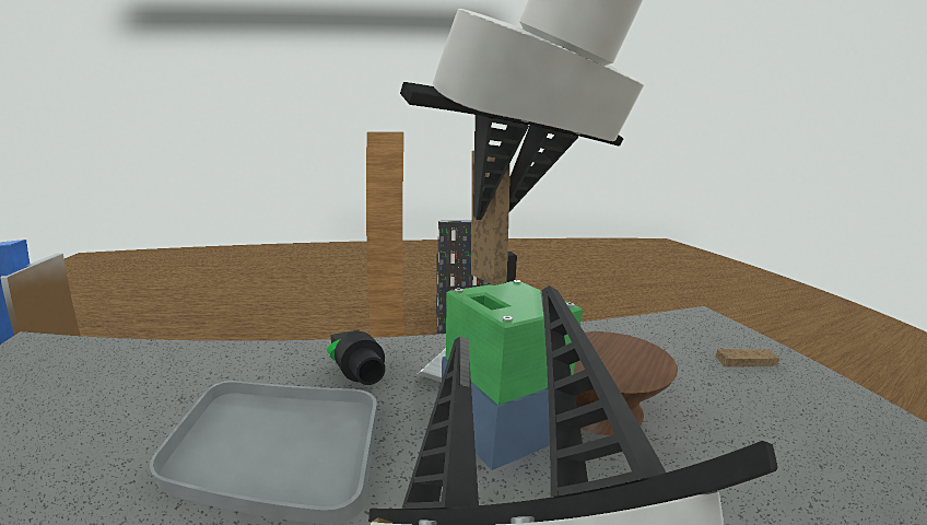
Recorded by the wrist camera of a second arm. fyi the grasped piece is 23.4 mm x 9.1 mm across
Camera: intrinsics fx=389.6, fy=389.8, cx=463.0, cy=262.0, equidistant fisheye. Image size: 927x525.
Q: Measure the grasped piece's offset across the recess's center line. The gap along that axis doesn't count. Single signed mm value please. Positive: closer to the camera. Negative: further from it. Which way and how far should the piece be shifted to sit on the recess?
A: 3.1
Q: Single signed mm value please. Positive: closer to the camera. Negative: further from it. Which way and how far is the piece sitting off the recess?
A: -3.1
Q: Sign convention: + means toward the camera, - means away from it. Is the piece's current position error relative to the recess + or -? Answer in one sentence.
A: The error is -.
